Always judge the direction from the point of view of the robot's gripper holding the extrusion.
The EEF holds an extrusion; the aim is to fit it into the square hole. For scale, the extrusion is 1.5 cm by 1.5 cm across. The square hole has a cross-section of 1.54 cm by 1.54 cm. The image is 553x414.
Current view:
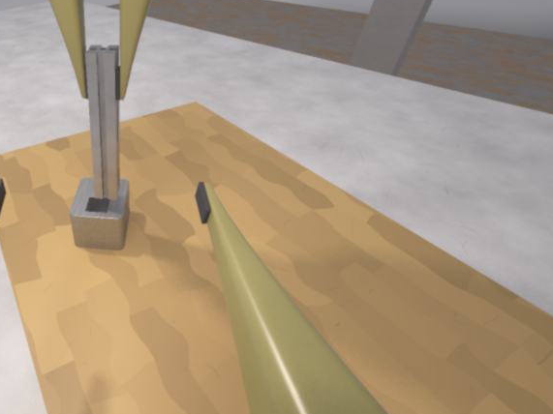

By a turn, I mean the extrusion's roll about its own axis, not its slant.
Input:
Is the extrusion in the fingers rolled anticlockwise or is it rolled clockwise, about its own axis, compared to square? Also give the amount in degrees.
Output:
0 degrees
